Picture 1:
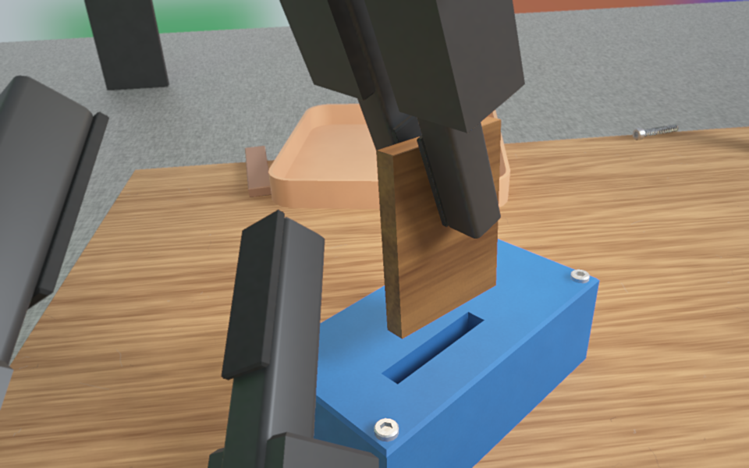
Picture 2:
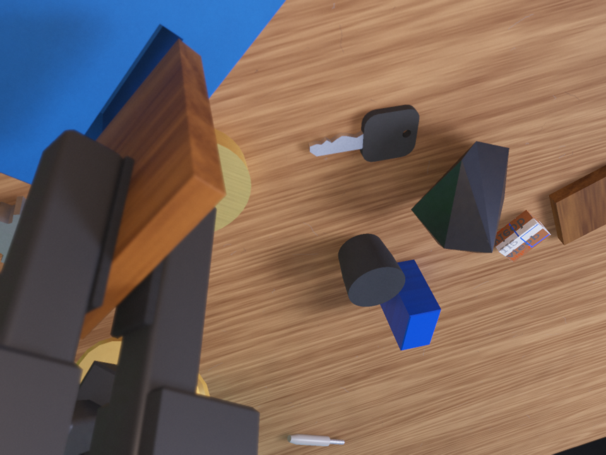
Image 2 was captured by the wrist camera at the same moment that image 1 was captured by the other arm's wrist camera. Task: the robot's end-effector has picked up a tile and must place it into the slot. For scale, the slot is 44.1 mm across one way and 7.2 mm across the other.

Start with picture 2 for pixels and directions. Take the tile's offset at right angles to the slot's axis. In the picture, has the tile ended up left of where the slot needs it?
No
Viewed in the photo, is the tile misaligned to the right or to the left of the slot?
Right
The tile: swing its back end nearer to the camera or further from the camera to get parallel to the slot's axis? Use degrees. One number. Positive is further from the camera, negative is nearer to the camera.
+3
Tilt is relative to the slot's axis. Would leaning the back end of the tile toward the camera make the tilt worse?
Yes
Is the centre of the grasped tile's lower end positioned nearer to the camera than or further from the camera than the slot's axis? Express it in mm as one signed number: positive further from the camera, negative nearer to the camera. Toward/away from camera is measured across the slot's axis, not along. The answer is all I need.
-3.1
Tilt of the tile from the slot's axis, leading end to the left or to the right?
right
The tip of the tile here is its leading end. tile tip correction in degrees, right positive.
-2
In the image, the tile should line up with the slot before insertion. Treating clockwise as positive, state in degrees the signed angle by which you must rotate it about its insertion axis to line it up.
-4°
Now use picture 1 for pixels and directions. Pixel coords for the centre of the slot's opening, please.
(435, 345)
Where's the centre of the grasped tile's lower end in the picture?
(444, 307)
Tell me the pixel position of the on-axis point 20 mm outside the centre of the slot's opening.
(436, 295)
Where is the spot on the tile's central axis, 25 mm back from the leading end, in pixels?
(443, 238)
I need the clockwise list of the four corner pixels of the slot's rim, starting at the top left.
(381, 373), (468, 311), (484, 320), (397, 384)
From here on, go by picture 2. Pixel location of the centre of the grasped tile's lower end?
(137, 110)
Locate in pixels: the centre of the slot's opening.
(128, 94)
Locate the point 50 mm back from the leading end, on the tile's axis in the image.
(133, 236)
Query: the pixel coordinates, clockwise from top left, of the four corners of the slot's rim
(159, 23), (183, 39), (101, 154), (78, 143)
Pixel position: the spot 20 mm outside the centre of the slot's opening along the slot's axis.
(129, 133)
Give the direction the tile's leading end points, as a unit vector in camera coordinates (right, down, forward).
[-0.22, -0.64, 0.73]
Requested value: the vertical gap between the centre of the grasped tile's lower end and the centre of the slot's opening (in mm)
13.7 mm
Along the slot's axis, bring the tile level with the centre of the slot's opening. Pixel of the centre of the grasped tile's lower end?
(136, 84)
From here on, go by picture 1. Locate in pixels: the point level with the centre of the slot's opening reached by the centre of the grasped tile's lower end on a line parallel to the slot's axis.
(443, 340)
